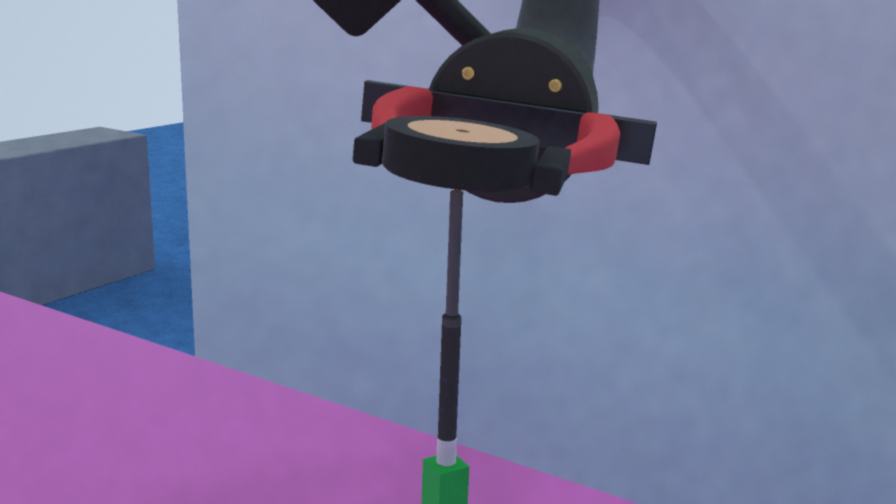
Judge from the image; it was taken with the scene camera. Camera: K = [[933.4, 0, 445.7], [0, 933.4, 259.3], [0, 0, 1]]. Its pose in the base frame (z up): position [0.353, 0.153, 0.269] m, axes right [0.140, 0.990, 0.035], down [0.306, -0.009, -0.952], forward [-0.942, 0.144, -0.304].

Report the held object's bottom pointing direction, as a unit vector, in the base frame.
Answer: [-0.01, -0.08, -1.00]
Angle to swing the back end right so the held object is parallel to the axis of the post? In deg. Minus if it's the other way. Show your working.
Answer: Bottom at (457, 172)
10 mm back along its center line: (461, 139)
If it were straight, that would be at (459, 139)
The difference has a component of 2.7 px right
At about 3.41 px/mm, that's 2.7 / 3.41 = 0.8 mm
Its back end leans asin(0.8 / 10) = 5° that way, so its bottom points left
Final answer: -5
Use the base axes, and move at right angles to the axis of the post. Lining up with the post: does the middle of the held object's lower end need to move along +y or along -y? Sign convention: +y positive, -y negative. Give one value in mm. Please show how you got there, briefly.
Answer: Move right ≈ -0.1 mm, along [0.16, 0.99, 0.00]
Move to the far side ≈ 0.0 mm, along [-0.99, 0.16, 0.00]
y: -0.1 × 0.99 + 0.0 × 0.16 = -0.1 mm
Final answer: -0.1
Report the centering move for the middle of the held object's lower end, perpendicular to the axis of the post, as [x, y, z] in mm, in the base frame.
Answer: [0.0, -0.1, 0.0]
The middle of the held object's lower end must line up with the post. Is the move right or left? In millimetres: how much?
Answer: Left, 0.1 mm
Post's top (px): (456, 191)
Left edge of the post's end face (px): (450, 190)
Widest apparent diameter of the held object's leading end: 152 px
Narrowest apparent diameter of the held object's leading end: 32 px
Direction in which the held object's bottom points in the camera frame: [-0.11, 0.95, 0.30]
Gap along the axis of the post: 5.6 mm
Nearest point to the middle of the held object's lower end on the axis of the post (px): (457, 172)
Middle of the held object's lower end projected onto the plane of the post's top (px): (456, 191)
